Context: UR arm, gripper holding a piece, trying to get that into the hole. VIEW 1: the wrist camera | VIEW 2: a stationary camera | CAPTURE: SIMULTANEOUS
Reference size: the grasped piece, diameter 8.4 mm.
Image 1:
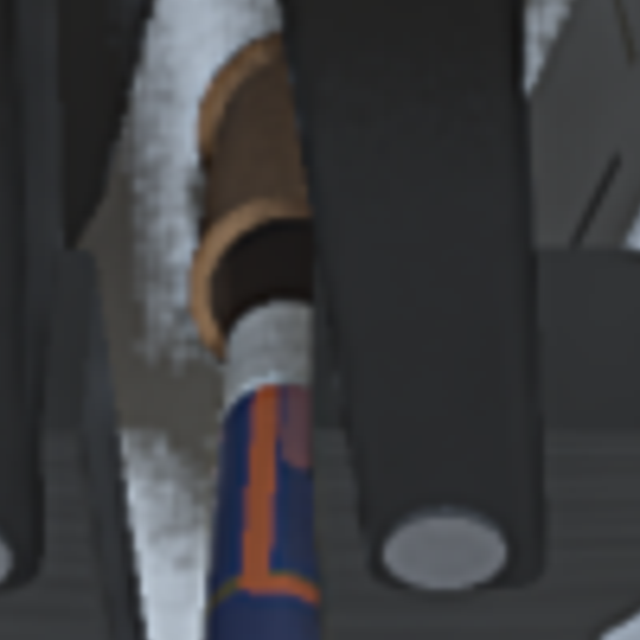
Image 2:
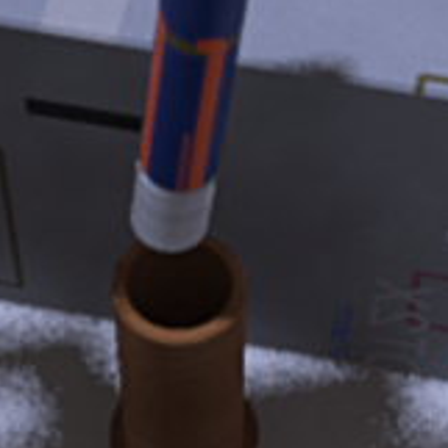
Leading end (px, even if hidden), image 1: (287, 348)
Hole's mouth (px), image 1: (292, 295)
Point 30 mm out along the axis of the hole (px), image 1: (274, 467)
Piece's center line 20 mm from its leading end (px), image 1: (278, 502)
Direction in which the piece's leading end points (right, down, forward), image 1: [-0.01, -0.68, 0.73]
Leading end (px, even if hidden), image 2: (168, 225)
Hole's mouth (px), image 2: (179, 284)
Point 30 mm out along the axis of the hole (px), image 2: (173, 130)
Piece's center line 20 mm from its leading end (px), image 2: (186, 112)
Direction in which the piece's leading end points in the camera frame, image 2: [-0.10, 0.50, 0.86]
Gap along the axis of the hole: 12.5 mm
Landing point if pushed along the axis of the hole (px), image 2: (170, 284)
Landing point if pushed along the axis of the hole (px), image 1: (294, 283)
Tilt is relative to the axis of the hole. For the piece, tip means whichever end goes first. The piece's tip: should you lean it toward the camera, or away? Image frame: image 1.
away
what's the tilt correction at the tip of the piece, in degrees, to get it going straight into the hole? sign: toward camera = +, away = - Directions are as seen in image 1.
-6.5°
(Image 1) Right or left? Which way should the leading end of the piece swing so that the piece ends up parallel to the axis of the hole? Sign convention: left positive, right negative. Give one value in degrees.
-1.3
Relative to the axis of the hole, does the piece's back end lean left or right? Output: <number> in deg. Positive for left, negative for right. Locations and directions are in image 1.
-1.3
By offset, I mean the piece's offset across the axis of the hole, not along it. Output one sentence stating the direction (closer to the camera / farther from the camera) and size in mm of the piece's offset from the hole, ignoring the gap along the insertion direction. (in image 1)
The piece is 0.9 mm closer to the camera.
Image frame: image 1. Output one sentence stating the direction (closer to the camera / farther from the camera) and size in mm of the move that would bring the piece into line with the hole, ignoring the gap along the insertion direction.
Move it 0.9 mm farther from the camera.
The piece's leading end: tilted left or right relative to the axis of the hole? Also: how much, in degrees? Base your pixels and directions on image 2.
6.5° left
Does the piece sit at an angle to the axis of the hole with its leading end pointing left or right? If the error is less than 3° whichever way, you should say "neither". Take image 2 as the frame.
Left
